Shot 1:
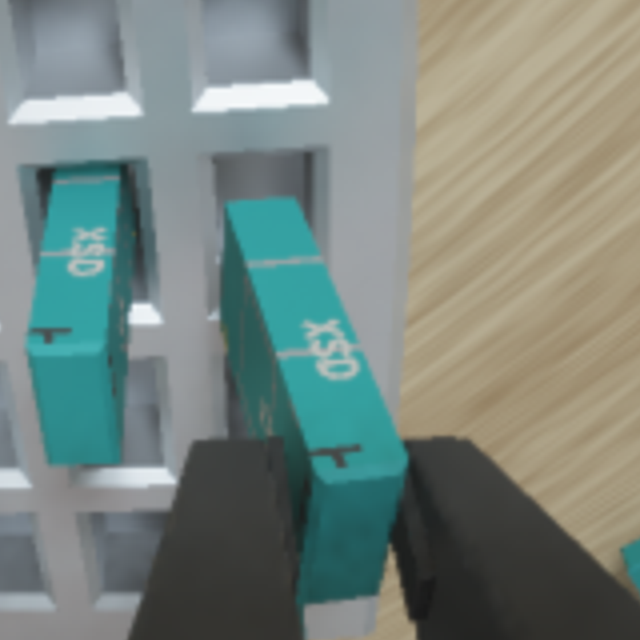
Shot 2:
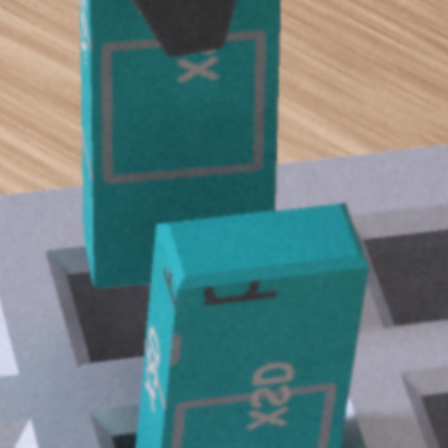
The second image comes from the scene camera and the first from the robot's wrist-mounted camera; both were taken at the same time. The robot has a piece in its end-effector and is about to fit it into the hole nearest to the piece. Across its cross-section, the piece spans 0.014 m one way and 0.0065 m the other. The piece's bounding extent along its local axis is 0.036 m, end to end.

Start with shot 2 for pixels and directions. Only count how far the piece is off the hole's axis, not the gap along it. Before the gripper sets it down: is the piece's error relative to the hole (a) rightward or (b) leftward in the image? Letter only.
b
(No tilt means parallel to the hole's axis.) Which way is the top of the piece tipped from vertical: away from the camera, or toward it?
away
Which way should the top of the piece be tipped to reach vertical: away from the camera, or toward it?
toward
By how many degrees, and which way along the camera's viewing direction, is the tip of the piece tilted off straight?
7° toward the camera
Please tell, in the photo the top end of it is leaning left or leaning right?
left
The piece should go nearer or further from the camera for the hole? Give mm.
Further, 2 mm.
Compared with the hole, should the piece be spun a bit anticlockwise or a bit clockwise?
anticlockwise
